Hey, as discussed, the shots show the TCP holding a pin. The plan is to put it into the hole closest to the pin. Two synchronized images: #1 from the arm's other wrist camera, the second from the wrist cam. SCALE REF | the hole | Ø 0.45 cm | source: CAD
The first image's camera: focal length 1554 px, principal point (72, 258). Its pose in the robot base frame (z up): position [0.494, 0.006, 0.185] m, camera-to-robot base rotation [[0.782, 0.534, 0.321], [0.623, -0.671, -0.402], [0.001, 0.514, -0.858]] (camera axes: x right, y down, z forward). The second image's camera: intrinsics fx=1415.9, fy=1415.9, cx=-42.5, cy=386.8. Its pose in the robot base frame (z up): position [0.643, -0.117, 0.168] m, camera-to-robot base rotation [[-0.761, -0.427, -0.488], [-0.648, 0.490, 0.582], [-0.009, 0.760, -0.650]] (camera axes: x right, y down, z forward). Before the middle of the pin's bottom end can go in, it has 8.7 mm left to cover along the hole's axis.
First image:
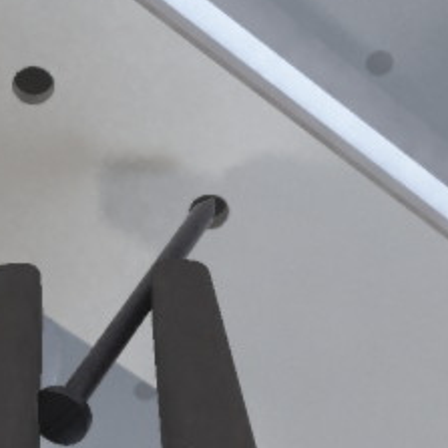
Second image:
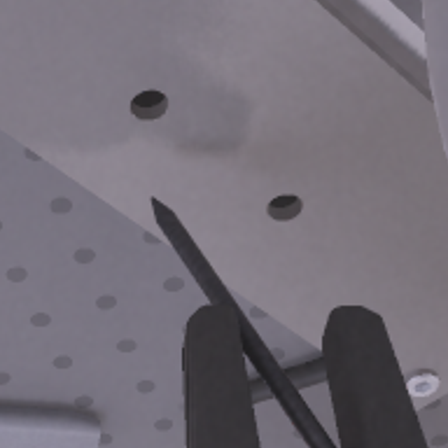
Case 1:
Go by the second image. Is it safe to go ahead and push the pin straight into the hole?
No. Swing the pin's tail end 21° left and 7° to the near side, pivoting on its leading end. Move the pin 1 mm right and 6 mm to the near side. Then slide it straight in.
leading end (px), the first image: (213, 199)
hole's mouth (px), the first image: (208, 212)
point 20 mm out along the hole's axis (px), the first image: (224, 310)
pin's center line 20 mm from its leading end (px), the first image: (149, 289)
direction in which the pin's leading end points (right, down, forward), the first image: [0.37, -0.46, 0.81]
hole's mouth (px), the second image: (149, 106)
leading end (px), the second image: (151, 197)
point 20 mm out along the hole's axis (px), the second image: (163, 222)
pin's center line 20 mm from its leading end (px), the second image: (232, 316)
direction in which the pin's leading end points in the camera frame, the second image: [-0.37, -0.73, 0.58]
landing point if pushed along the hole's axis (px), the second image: (145, 149)
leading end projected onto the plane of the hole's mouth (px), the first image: (207, 160)

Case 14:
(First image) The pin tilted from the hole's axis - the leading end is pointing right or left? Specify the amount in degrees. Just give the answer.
21° right

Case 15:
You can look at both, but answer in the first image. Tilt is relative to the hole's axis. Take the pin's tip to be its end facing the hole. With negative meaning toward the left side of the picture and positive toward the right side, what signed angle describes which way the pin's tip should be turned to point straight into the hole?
-21°
